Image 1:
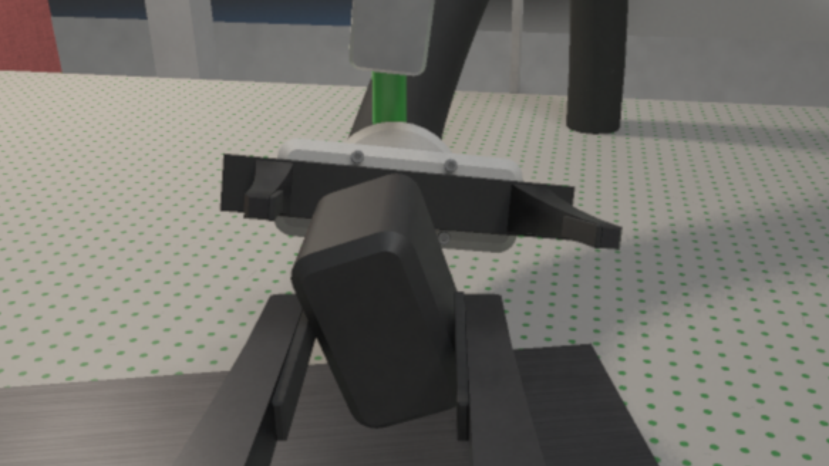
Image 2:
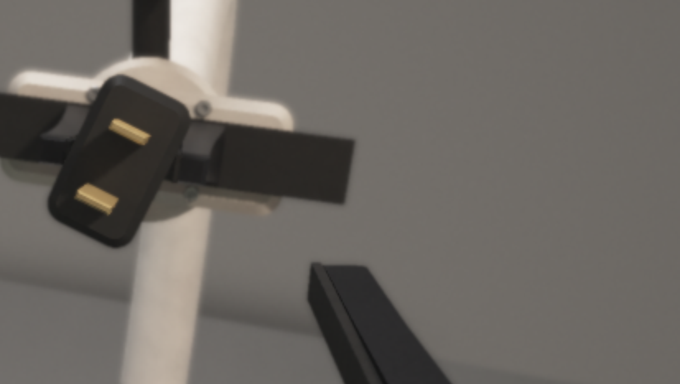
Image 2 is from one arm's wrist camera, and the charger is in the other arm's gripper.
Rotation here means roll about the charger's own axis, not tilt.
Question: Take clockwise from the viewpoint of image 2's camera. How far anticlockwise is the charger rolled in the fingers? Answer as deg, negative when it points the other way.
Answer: -19
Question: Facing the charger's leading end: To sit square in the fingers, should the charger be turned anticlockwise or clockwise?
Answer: anticlockwise
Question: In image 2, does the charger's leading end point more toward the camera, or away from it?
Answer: toward
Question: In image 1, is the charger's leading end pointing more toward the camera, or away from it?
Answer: away
